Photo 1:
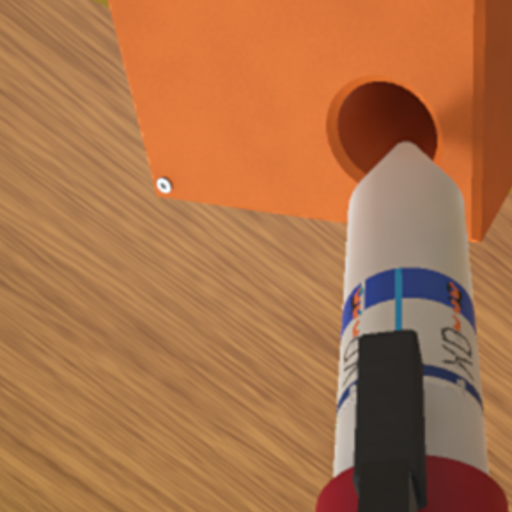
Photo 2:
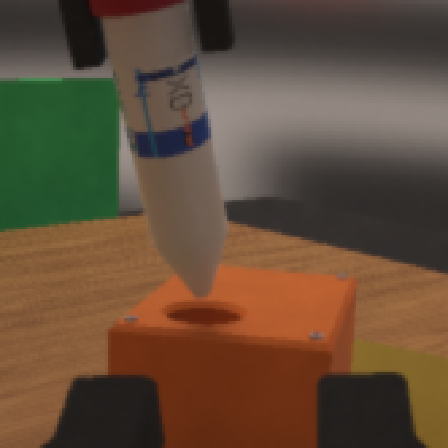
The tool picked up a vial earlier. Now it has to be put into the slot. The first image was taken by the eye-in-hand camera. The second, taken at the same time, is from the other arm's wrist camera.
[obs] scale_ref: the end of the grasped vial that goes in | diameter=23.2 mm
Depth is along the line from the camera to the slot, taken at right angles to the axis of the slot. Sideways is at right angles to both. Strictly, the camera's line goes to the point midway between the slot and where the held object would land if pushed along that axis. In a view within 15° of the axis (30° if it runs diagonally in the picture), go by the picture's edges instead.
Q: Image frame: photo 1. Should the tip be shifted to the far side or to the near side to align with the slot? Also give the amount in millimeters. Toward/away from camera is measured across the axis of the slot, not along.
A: Far side, 6 mm

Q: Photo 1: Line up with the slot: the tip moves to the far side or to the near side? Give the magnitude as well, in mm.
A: Far side, 6 mm

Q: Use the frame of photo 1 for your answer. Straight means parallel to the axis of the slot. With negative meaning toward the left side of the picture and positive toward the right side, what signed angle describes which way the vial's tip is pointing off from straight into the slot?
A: -20°

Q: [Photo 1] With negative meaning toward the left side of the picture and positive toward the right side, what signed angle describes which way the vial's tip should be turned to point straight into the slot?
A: +20°

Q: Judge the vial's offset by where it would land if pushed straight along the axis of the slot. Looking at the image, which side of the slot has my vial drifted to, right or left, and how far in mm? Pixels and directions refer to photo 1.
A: Right, 6 mm
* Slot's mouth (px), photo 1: (383, 137)
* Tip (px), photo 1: (405, 153)
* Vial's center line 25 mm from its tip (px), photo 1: (406, 224)
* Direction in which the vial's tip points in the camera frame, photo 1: [0.02, -0.75, 0.66]
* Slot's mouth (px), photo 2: (204, 311)
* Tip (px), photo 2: (202, 292)
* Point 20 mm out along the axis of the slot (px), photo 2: (206, 251)
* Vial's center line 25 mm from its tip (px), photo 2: (187, 222)
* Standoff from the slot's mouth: 9 mm
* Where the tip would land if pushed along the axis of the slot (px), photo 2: (201, 319)
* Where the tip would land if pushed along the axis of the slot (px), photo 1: (418, 137)

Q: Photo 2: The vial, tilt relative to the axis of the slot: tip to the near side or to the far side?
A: Far side

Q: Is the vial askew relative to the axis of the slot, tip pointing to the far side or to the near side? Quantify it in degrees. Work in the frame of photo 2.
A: Far side, 18°
